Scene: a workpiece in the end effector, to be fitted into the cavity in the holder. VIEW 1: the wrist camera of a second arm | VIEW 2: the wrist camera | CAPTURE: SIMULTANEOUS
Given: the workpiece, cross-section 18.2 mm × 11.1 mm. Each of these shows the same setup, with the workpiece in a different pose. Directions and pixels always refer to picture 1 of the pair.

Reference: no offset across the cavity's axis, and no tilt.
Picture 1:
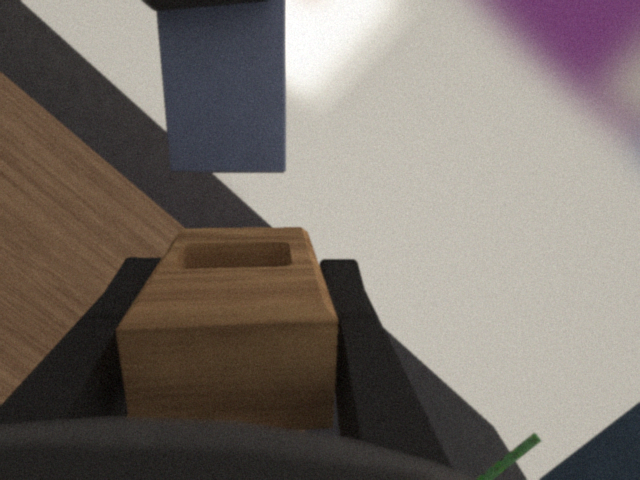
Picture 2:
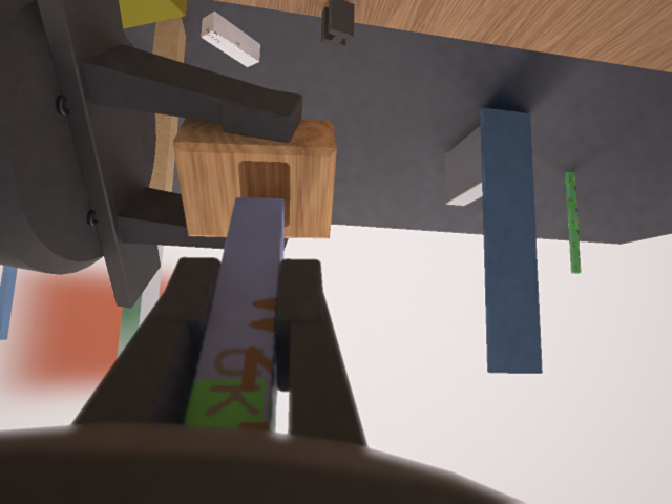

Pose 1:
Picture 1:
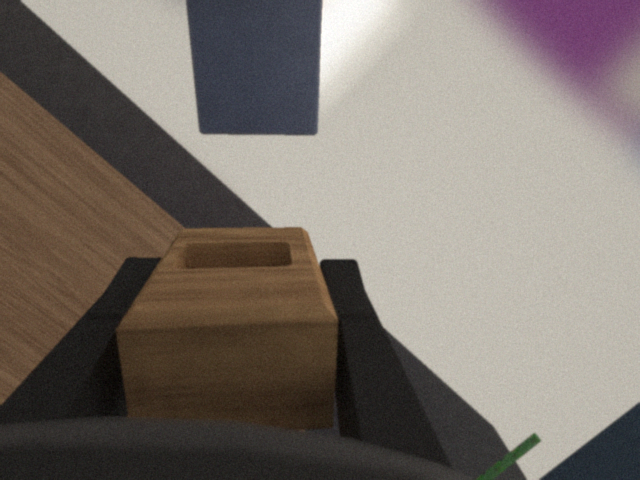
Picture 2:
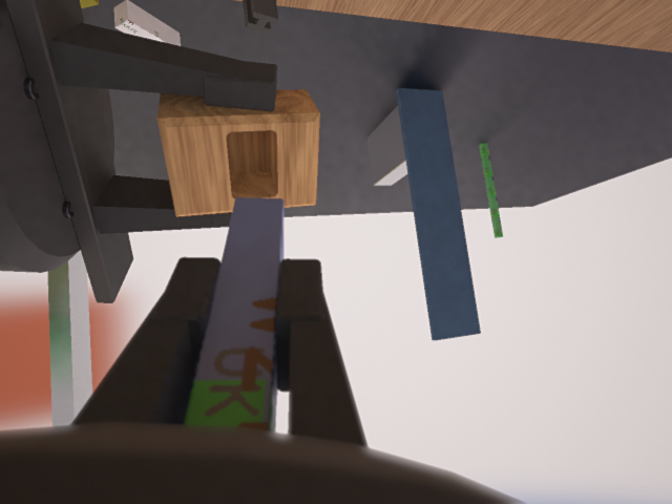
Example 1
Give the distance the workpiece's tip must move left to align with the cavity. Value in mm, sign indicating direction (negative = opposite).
4.9
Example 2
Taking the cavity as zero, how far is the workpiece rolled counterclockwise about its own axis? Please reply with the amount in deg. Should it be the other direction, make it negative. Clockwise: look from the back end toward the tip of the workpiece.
0
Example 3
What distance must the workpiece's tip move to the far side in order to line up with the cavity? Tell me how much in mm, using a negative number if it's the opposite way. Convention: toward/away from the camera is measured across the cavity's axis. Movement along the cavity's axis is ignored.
1.2
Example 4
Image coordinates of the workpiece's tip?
(259, 126)
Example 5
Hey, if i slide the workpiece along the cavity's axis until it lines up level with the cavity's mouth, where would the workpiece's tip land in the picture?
(262, 255)

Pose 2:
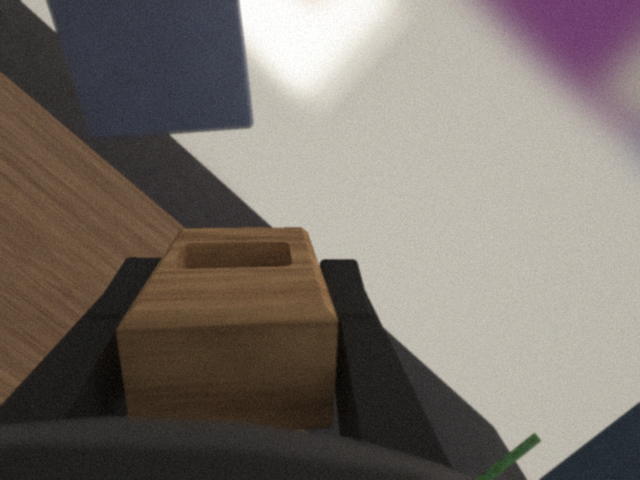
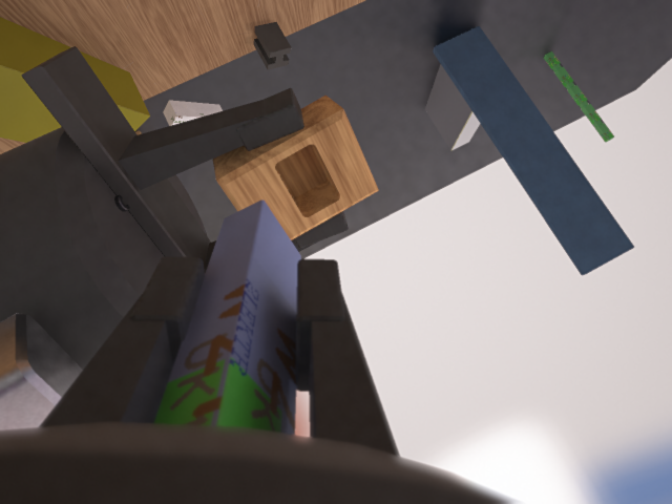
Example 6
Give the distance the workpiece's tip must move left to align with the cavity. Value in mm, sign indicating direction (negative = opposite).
-6.9
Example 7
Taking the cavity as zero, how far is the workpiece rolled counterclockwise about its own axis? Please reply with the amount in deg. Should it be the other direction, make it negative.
2
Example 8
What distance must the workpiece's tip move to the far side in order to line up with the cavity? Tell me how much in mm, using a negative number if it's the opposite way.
16.3
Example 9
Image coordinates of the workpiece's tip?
(179, 121)
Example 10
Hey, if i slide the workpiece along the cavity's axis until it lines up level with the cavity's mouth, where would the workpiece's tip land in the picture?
(193, 296)

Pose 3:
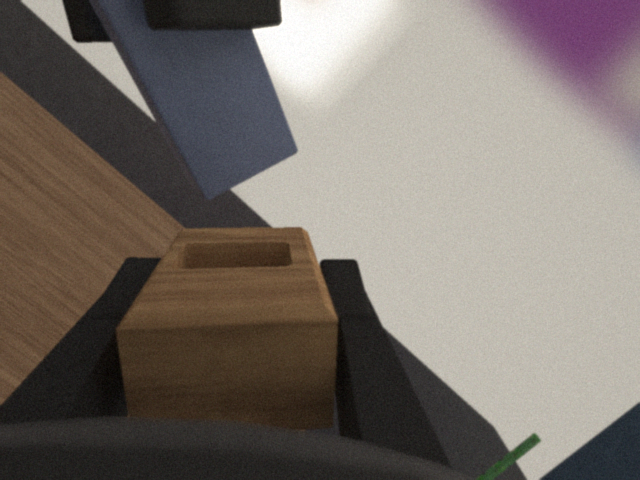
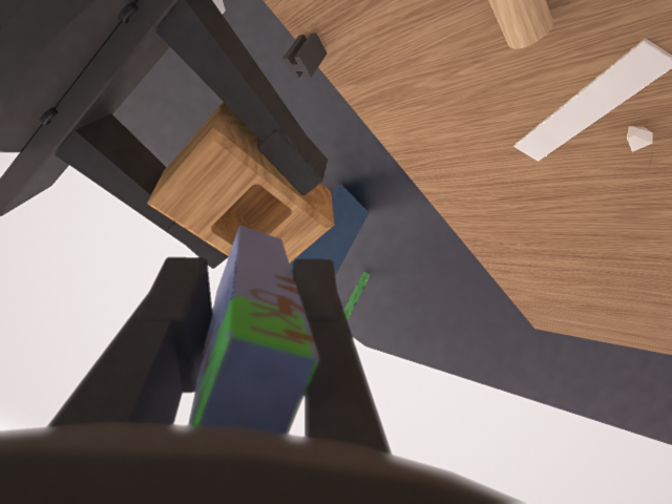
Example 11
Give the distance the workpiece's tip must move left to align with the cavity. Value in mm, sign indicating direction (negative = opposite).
2.2
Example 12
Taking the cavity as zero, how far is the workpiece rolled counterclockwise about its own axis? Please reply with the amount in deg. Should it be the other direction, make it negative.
21
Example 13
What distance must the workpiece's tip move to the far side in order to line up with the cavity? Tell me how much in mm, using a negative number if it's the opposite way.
-2.7
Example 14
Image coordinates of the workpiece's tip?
(244, 170)
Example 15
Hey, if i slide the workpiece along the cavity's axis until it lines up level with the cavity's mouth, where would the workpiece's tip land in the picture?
(246, 248)

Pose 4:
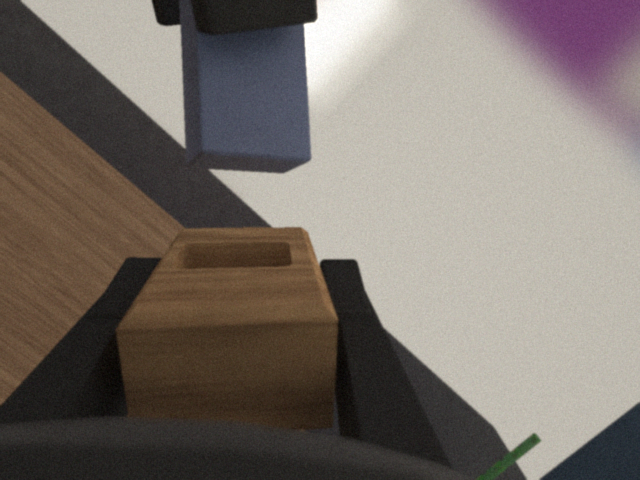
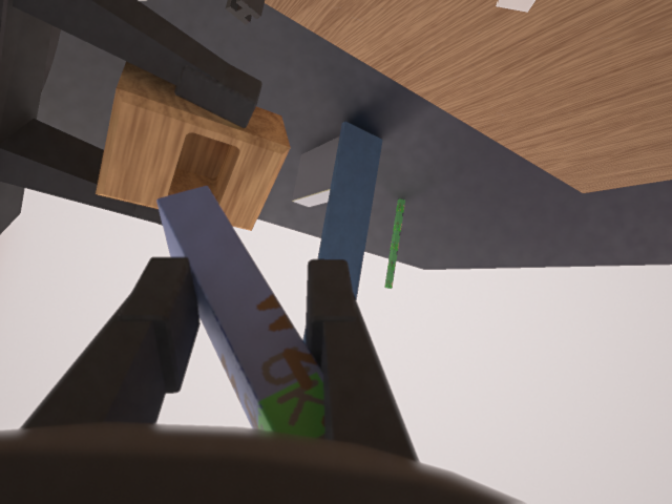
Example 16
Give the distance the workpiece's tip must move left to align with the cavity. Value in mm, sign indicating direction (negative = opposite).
2.9
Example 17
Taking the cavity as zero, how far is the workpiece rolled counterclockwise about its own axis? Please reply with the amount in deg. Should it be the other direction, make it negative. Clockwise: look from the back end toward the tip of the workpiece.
23
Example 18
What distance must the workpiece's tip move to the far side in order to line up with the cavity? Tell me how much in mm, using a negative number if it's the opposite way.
2.8
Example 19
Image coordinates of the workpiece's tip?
(248, 164)
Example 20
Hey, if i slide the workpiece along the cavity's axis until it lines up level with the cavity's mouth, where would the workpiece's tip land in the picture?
(251, 258)

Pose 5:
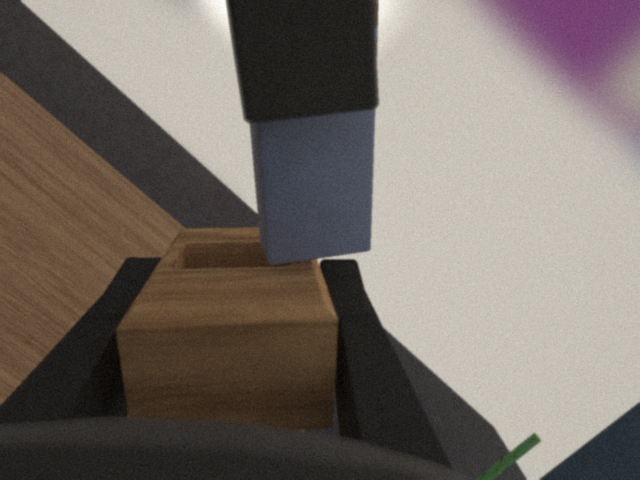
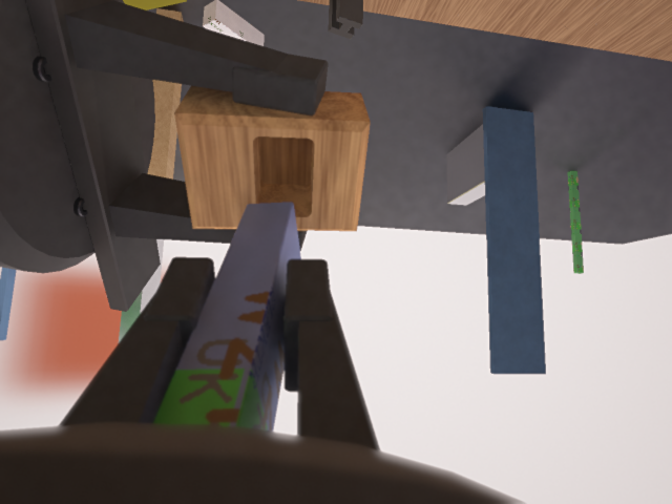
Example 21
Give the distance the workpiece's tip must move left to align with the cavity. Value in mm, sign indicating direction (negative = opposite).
14.3
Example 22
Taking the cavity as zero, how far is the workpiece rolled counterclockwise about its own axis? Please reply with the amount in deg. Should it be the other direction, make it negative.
8
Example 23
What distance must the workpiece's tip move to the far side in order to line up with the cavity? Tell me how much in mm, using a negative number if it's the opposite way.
1.7
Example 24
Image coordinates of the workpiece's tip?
(313, 246)
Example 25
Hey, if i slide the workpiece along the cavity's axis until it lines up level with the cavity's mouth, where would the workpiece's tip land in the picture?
(313, 256)
